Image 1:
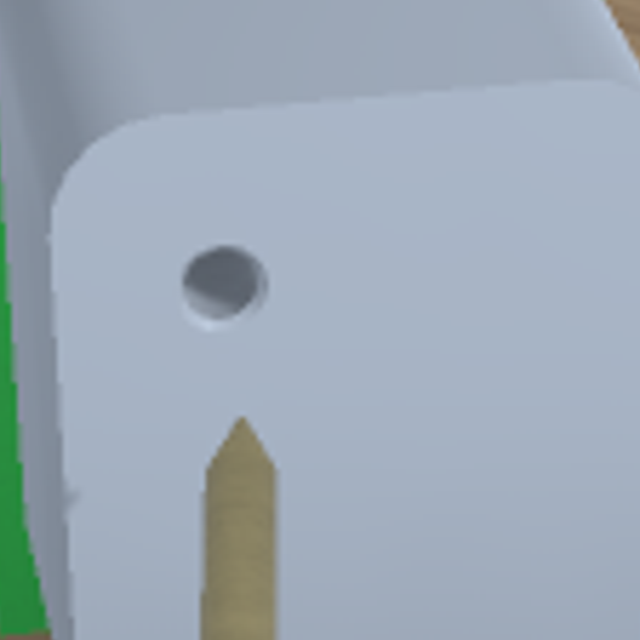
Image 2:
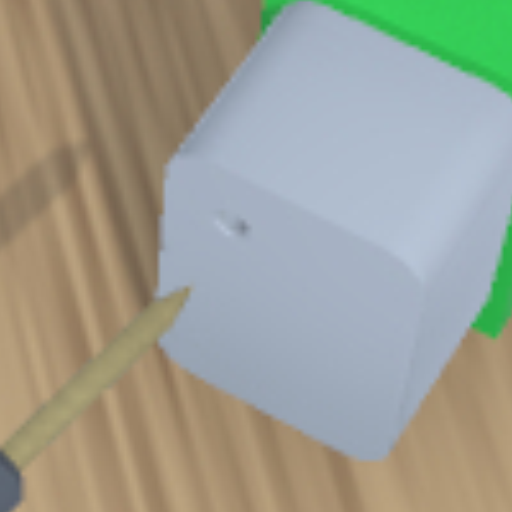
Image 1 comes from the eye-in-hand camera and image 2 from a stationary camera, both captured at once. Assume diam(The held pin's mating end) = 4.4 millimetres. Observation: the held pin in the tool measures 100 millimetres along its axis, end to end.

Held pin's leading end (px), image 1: (242, 421)
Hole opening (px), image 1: (221, 289)
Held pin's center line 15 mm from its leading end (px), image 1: (240, 559)
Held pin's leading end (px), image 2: (191, 286)
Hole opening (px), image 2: (230, 223)
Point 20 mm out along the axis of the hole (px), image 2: (155, 328)
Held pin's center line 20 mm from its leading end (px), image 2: (93, 379)
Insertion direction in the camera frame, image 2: [0.52, -0.72, 0.46]
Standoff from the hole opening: 9 mm
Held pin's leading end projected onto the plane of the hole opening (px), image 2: (226, 237)
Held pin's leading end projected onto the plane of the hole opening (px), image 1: (216, 342)
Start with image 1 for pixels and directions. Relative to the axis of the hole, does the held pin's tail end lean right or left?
Left
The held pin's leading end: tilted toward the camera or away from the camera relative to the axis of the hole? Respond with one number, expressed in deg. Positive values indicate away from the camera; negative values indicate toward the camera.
+3
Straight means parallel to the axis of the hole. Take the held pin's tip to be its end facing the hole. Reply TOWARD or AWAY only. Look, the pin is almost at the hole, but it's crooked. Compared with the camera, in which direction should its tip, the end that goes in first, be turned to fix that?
TOWARD
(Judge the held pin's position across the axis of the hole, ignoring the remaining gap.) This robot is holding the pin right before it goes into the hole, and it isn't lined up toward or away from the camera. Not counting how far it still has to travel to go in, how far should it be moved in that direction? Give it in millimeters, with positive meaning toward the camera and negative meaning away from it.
+3 mm
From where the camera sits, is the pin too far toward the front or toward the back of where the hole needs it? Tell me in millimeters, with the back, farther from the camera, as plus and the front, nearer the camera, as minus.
+3 mm
